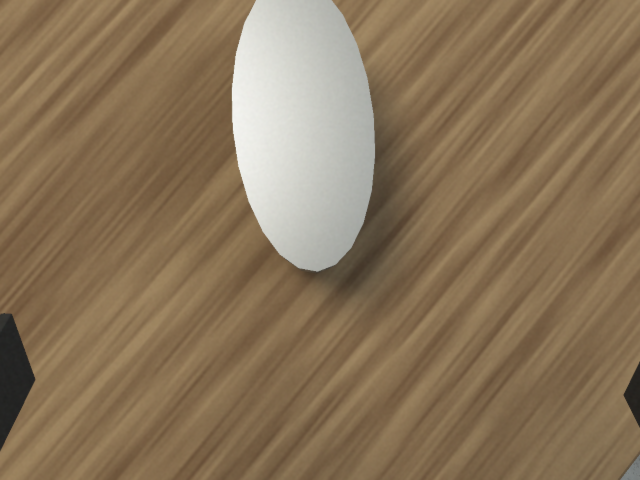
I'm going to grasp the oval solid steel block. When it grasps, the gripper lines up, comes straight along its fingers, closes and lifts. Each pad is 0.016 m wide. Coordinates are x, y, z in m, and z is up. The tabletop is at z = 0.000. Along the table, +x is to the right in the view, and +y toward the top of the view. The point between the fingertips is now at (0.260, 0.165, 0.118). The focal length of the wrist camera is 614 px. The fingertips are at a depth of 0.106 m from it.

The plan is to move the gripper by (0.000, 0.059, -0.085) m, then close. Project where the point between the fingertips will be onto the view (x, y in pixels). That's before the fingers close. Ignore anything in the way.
(322, 136)

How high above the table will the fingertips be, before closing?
0.032 m

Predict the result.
It's held firmly, and lifts cleanly.

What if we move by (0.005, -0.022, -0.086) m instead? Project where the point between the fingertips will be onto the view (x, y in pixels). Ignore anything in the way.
(339, 393)

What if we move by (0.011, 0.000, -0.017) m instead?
(384, 344)

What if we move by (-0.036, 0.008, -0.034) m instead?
(172, 302)

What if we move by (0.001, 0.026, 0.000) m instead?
(337, 207)

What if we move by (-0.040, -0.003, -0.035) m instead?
(152, 348)

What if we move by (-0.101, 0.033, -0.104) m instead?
(27, 221)

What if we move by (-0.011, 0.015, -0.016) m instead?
(274, 268)
